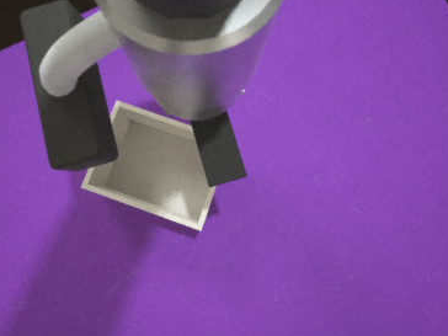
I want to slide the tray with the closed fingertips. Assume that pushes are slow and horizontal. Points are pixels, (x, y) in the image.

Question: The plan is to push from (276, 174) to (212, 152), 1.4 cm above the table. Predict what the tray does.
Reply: It slides, and turns counterclockwise by about 15° (seen from above).

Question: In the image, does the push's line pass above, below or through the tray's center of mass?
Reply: Above it

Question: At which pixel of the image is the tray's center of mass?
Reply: (161, 166)

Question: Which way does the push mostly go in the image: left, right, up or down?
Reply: left
